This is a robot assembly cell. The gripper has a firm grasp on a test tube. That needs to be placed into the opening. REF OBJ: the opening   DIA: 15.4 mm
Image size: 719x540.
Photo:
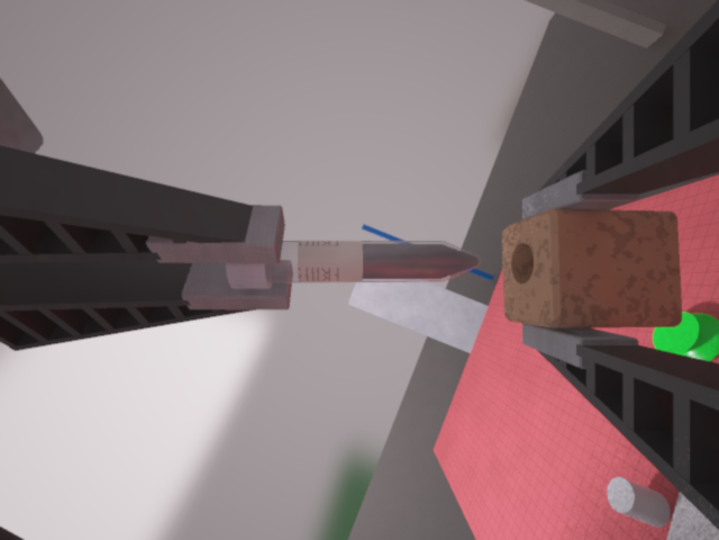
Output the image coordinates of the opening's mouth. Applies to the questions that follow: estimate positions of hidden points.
[521, 263]
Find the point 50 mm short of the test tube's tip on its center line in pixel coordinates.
[338, 261]
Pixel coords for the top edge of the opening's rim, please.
[522, 242]
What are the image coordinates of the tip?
[478, 261]
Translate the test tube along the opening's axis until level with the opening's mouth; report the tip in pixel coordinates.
[528, 261]
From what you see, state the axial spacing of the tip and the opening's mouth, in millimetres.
19 mm
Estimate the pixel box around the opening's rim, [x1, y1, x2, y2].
[511, 242, 533, 283]
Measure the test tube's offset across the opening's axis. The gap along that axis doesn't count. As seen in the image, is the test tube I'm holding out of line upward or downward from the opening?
upward
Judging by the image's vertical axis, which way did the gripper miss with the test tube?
Up
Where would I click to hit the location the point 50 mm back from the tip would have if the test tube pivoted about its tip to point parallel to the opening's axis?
[338, 260]
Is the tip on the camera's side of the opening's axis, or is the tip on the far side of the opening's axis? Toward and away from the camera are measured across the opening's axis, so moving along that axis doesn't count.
Camera's side
